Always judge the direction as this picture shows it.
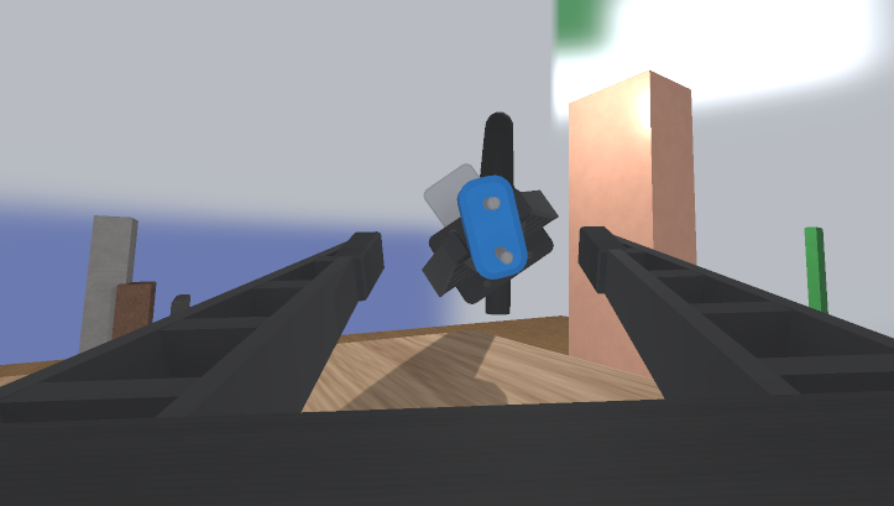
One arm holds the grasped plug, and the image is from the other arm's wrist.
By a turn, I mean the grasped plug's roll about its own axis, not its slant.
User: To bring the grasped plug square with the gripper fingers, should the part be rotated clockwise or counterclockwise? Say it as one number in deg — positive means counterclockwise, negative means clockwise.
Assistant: 20
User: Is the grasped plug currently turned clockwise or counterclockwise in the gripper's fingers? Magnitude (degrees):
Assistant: Clockwise, 20 deg
